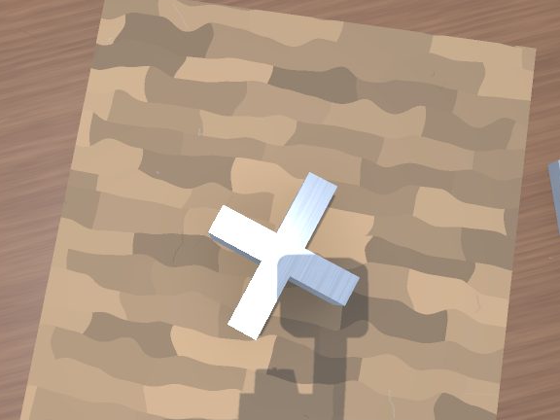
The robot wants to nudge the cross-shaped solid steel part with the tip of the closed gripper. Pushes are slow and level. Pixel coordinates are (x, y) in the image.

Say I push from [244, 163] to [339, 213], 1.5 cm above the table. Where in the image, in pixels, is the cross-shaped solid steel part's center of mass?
[280, 256]

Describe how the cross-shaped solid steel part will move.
It slides, and turns clockwise by about 30° (seen from above).
